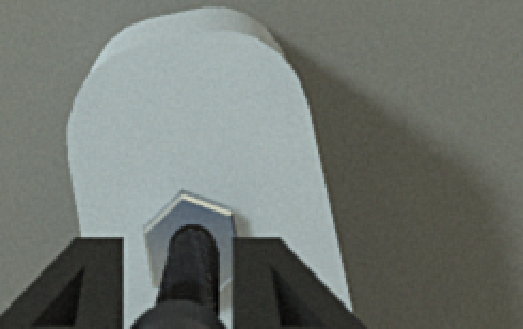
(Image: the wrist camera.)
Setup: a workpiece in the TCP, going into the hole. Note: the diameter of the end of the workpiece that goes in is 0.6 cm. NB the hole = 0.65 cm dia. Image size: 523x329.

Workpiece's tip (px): [193, 258]
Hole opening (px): [192, 251]
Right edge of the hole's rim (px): [217, 250]
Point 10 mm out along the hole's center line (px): [193, 279]
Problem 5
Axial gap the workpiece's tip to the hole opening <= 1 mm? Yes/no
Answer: No
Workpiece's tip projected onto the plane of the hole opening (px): [193, 203]
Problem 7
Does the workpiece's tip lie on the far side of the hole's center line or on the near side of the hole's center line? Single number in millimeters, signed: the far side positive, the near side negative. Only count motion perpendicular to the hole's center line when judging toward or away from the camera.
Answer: -6
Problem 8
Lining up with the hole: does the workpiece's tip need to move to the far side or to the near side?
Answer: Far side
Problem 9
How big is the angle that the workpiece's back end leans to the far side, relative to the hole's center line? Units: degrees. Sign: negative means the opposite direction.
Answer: -7
